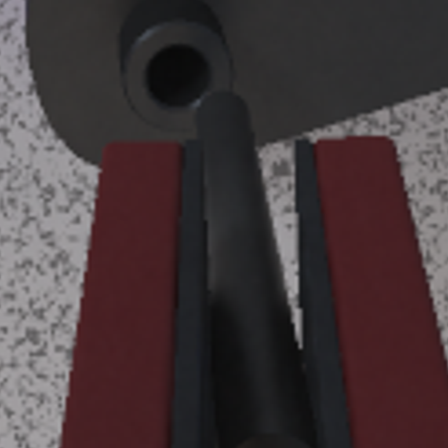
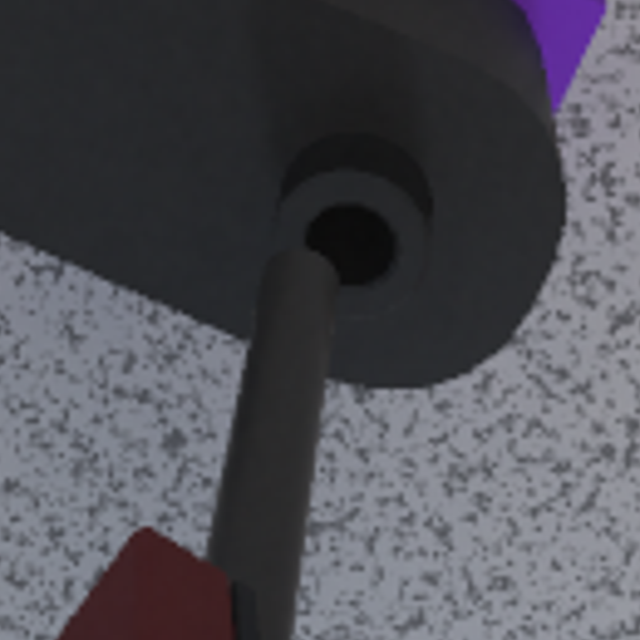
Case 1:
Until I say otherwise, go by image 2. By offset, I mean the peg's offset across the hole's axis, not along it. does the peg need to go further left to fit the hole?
no
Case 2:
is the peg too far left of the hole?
yes
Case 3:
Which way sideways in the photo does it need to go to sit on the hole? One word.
right
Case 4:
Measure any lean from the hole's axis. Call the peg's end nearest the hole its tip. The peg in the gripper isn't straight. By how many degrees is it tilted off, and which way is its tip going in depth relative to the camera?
10°, tip toward the camera
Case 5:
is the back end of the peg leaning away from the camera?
yes
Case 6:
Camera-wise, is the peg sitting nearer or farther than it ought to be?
nearer
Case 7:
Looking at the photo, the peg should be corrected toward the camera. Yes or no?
No
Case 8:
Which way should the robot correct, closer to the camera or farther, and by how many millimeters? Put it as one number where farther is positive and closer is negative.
+1.3 mm
